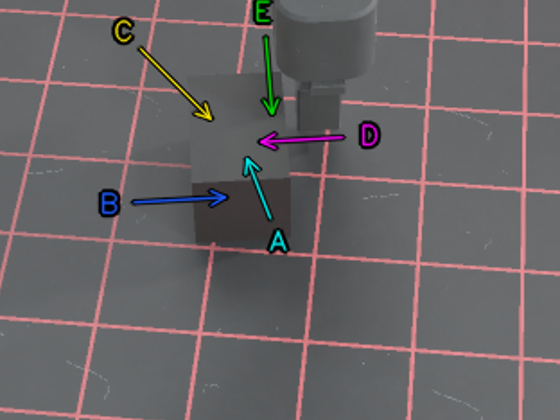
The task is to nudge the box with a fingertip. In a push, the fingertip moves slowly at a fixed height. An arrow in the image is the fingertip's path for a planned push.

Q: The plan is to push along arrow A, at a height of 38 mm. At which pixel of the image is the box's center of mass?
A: (238, 156)

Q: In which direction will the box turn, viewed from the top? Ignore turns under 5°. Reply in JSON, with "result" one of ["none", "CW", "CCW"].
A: {"result": "none"}
